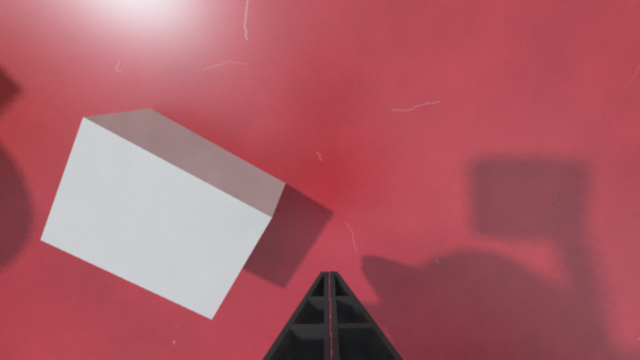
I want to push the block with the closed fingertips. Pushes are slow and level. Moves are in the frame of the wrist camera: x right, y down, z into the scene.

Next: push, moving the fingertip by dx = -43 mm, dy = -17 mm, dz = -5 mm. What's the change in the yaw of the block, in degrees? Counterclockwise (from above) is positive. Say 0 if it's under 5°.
0
